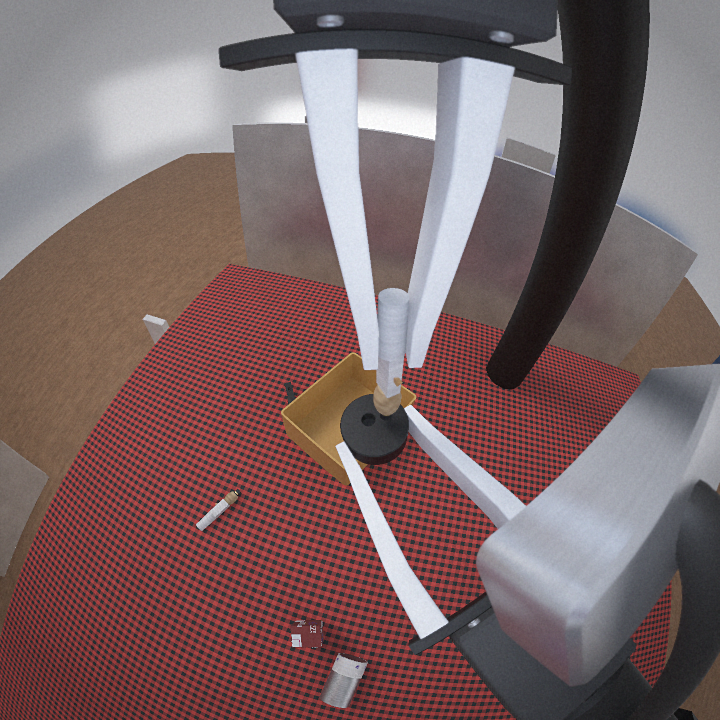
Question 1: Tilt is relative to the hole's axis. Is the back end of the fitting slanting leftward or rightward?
It slants rightward.
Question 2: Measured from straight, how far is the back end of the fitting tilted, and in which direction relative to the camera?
10°, away from the camera
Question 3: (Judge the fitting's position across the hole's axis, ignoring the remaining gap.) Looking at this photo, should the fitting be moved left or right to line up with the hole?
It should be moved left.
